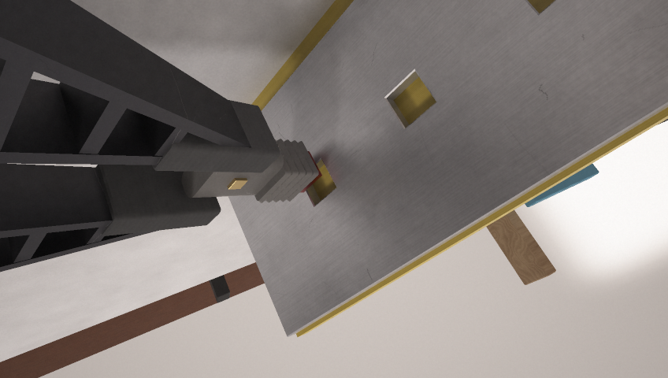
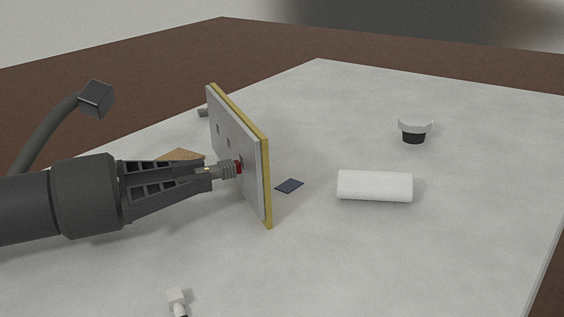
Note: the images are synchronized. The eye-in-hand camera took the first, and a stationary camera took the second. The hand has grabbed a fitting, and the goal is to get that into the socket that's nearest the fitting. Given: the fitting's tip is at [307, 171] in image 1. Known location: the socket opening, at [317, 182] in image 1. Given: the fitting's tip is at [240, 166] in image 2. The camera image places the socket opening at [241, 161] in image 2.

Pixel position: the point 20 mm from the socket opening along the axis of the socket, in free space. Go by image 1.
[275, 182]
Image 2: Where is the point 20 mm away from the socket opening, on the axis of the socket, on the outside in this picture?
[221, 165]
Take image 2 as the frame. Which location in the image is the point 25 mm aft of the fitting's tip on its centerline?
[215, 171]
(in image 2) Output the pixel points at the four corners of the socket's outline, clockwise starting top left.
[239, 153], [242, 158], [243, 169], [240, 164]
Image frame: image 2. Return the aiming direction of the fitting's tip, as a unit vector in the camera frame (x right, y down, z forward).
[0.93, -0.20, 0.32]
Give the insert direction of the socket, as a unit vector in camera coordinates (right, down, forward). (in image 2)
[0.93, -0.20, 0.32]
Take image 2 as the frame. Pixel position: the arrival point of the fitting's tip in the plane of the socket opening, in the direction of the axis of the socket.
[241, 166]
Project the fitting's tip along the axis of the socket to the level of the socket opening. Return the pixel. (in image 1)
[311, 172]
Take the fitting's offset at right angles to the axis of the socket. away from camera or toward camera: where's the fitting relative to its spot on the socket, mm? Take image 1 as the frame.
away from camera, 3 mm
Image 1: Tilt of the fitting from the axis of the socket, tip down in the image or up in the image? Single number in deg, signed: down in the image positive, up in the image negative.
0
